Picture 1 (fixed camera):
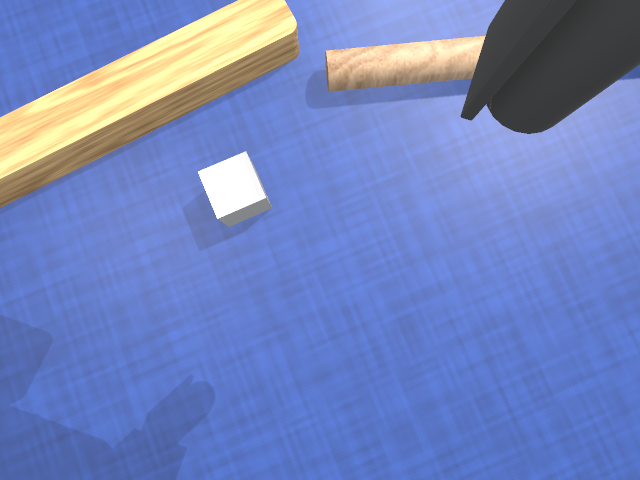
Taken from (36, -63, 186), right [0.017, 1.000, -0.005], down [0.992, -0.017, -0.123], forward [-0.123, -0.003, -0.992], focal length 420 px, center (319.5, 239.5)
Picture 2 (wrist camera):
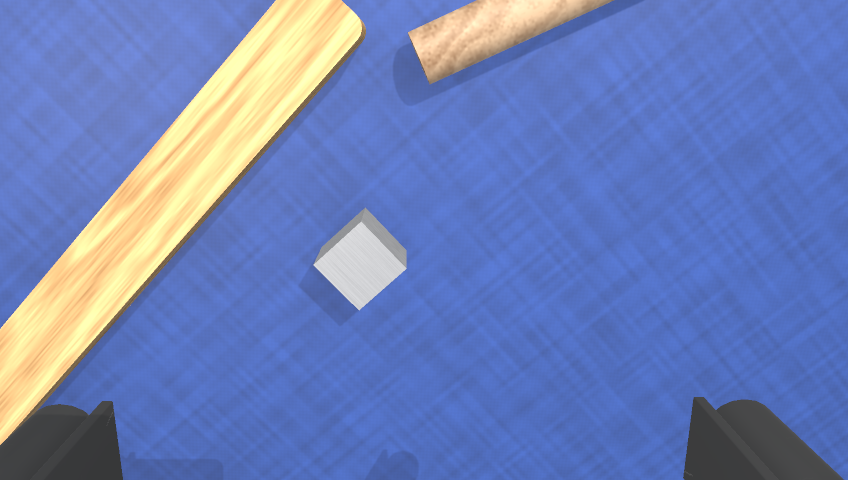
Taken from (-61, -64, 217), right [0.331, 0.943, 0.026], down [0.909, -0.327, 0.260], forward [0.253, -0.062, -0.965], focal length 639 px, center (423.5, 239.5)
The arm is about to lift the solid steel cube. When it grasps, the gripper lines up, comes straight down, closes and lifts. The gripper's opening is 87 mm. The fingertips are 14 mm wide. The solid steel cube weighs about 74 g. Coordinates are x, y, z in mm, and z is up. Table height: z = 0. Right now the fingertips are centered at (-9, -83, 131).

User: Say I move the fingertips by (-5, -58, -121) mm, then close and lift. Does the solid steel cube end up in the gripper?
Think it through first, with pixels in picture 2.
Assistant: Open fingertips: (111, 280) and (369, 279)
Their height above the table: 10 mm
Way in: a finger hits the solid steel cube at (371, 270).
Answer: No

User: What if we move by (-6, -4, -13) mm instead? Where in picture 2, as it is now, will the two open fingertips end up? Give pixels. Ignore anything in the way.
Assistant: (115, 373) and (624, 370)
